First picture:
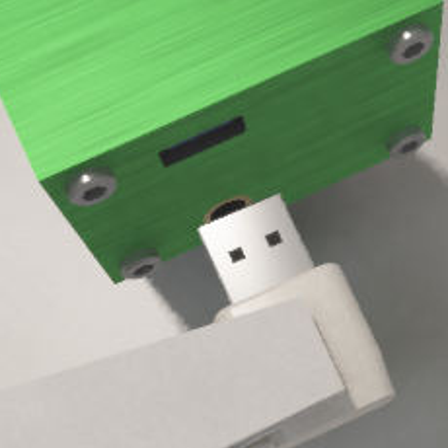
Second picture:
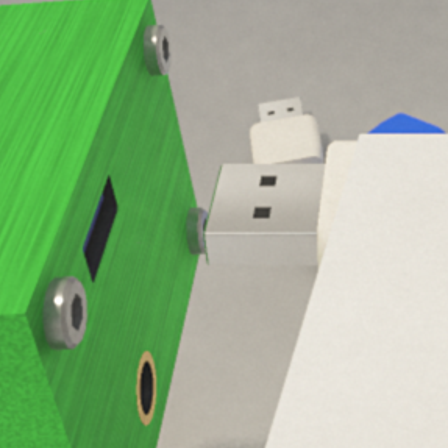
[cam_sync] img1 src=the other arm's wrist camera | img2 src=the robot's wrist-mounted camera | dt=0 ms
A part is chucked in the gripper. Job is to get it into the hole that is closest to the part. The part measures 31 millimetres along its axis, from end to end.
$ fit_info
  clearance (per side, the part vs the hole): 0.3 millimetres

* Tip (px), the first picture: (239, 214)
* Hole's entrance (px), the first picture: (203, 141)
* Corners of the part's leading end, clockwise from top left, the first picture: (196, 227), (279, 191), (281, 202), (200, 237)
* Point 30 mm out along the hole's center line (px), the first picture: (296, 327)
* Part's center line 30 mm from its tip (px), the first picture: (332, 415)
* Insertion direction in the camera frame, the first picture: [-0.45, -0.86, 0.25]
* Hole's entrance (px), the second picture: (101, 227)
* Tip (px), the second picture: (214, 213)
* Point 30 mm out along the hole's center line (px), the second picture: (375, 207)
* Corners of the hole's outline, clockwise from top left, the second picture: (109, 172), (118, 208), (92, 285), (82, 248)
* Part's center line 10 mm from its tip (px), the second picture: (306, 213)
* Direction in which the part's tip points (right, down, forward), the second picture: [-1.00, 0.00, 0.00]
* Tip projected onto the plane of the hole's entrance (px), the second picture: (99, 221)
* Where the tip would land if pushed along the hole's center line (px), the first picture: (201, 139)

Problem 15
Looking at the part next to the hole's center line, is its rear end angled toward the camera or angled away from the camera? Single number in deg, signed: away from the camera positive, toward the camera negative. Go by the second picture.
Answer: 2

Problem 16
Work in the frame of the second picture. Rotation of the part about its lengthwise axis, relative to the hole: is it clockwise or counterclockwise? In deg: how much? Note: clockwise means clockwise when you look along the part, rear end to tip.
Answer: 0 deg

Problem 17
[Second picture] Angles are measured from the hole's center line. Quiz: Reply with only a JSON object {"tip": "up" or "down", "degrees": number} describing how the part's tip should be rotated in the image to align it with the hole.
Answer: {"tip": "down", "degrees": 4}

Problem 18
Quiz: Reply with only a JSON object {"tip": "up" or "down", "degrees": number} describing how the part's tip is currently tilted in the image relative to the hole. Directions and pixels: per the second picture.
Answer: {"tip": "up", "degrees": 4}

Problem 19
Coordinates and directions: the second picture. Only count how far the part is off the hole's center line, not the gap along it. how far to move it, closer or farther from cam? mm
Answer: farther, 1 mm

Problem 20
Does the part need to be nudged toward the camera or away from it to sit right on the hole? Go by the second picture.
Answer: Away from it

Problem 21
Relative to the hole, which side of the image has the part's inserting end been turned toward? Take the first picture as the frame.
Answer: Right

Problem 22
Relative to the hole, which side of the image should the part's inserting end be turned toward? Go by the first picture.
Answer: Left

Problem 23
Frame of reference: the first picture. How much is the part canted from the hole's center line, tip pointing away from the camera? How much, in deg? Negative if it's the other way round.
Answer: -4

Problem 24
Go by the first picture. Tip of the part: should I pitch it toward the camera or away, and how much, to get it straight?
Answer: Away, 4°
